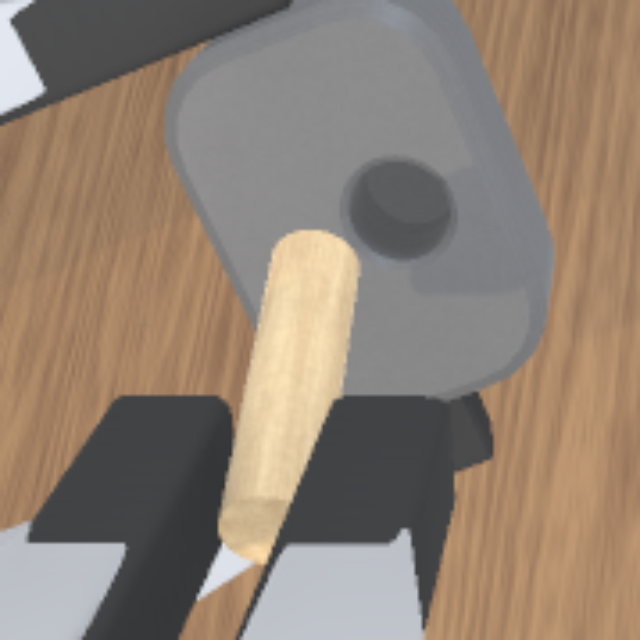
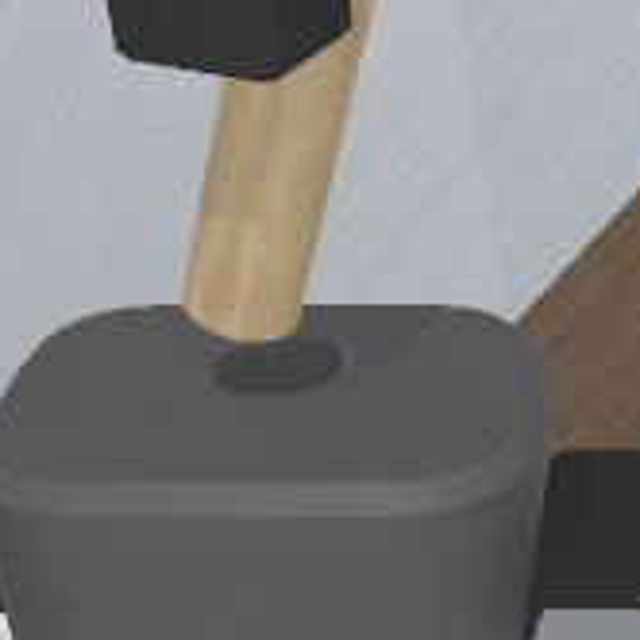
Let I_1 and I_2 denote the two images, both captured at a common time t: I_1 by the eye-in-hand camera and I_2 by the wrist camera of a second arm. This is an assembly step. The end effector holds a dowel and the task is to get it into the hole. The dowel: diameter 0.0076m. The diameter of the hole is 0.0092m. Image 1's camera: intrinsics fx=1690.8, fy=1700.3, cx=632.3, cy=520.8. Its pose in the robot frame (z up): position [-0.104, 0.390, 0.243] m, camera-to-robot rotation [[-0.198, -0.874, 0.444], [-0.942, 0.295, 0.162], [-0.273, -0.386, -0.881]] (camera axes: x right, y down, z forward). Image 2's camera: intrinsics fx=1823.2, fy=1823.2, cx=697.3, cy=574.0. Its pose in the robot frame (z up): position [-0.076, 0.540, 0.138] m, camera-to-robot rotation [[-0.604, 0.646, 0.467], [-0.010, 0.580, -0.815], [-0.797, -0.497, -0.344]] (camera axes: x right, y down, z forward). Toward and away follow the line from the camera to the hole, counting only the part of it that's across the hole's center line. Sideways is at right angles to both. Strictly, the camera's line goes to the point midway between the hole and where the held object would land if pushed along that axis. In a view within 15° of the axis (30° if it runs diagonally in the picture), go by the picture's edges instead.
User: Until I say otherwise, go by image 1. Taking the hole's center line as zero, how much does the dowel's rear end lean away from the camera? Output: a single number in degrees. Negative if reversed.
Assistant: 17.1
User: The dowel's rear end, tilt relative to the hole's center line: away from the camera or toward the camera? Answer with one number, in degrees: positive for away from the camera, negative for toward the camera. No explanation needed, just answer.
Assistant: 17.1
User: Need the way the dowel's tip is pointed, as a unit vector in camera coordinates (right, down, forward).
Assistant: [-0.02, -0.74, 0.68]
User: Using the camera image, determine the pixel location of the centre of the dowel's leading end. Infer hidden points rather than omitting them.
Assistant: [315, 264]
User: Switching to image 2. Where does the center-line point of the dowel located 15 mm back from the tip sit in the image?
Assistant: [283, 105]
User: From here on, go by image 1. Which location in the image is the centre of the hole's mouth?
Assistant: [398, 213]
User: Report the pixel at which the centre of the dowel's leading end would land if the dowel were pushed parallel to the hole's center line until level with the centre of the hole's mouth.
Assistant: [330, 237]
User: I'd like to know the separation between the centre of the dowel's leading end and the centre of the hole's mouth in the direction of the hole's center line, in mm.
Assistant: 7.5 mm
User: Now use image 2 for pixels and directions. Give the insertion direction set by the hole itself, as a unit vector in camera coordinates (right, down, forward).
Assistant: [0.00, 0.81, 0.58]
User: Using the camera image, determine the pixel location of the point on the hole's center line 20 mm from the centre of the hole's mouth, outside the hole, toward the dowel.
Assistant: [236, 82]
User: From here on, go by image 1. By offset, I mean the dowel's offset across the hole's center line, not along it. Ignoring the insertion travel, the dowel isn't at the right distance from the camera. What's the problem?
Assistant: It's too far from the camera.
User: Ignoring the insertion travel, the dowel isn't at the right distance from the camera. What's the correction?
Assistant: Bring it closer to the camera.
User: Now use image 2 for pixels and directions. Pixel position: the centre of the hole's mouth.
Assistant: [278, 358]
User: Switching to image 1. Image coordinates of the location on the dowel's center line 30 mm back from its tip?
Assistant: [271, 519]
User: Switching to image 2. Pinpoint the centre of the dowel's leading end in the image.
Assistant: [240, 305]
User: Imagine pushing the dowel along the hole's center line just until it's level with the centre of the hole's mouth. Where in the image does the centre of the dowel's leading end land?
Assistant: [257, 406]
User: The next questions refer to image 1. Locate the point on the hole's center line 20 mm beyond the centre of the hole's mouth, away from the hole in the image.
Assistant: [366, 289]
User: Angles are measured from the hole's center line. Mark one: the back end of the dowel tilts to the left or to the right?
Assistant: right
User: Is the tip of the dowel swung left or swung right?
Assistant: It's swung left.
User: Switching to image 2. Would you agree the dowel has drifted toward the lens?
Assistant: Yes
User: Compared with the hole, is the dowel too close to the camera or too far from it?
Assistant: Too close
